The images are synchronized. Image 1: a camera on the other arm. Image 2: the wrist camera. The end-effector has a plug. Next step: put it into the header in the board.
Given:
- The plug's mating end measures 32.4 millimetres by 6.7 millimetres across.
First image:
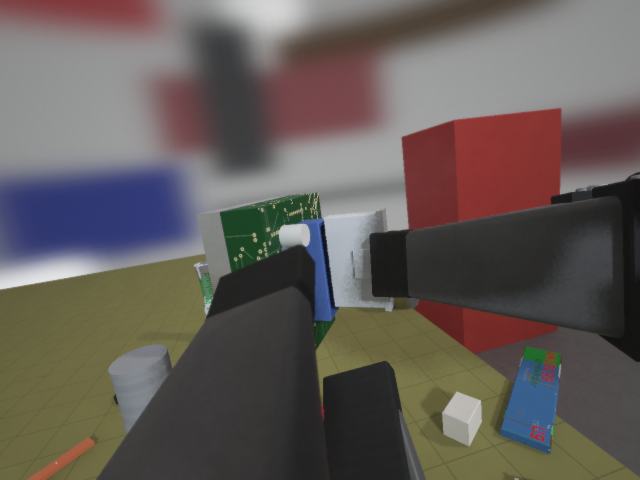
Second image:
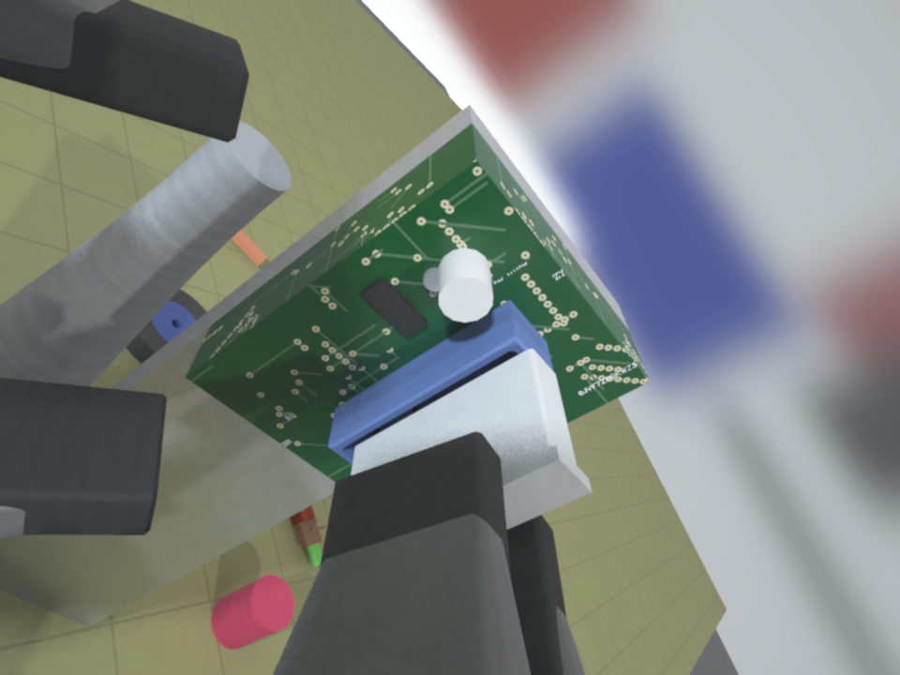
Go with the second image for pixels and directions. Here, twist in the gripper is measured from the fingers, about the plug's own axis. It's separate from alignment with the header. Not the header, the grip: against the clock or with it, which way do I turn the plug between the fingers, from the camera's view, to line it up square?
with

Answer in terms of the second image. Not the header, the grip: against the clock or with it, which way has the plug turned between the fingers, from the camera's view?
against

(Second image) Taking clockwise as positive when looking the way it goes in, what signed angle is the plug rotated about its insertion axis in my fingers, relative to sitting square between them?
-9°

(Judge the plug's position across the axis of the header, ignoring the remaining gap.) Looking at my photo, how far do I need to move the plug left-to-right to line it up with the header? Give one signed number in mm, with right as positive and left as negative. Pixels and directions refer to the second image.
-2.1 mm

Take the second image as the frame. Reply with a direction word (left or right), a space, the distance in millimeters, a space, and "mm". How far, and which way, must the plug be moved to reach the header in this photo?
left 2.1 mm

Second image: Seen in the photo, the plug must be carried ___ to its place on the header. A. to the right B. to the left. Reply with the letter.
B

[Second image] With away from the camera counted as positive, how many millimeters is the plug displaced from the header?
-2.3 mm

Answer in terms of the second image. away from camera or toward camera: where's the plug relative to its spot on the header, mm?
toward camera, 2.3 mm

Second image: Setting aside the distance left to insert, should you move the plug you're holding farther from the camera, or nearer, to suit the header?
Farther
